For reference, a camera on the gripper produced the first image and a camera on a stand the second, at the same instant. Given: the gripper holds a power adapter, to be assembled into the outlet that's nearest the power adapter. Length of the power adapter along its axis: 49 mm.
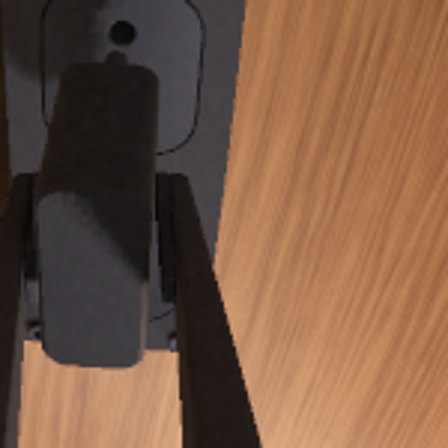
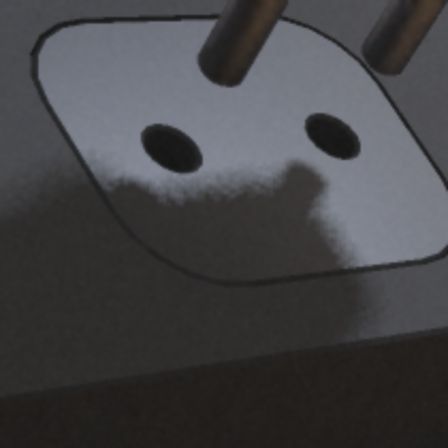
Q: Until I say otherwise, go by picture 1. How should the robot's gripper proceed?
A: It's lined up and straight, so push it straight in.
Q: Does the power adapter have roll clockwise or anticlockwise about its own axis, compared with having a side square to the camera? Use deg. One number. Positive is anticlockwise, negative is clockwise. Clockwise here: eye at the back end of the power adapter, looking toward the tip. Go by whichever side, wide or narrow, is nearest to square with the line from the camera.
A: 6
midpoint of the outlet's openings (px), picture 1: (120, 74)
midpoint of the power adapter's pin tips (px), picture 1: (116, 102)
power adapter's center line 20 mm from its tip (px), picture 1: (107, 168)
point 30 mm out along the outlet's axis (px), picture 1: (108, 169)
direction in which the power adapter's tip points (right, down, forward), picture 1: [0.09, -0.62, 0.78]
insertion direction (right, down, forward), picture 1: [0.09, -0.62, 0.78]
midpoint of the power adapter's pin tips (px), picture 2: (301, 67)
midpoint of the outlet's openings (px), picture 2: (254, 142)
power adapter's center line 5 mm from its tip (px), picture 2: (326, 25)
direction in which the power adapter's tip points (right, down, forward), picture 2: [-0.46, 0.56, 0.69]
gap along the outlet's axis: 9.6 mm
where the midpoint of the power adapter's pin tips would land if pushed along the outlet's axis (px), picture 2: (255, 143)
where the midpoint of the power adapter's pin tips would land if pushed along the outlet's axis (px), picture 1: (120, 74)
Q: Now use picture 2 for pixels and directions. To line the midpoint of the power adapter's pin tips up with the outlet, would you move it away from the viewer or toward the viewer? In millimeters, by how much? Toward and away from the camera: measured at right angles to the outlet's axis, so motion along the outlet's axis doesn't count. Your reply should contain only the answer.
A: 0.1 mm away
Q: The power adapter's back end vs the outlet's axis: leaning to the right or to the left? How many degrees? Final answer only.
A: 0 degrees
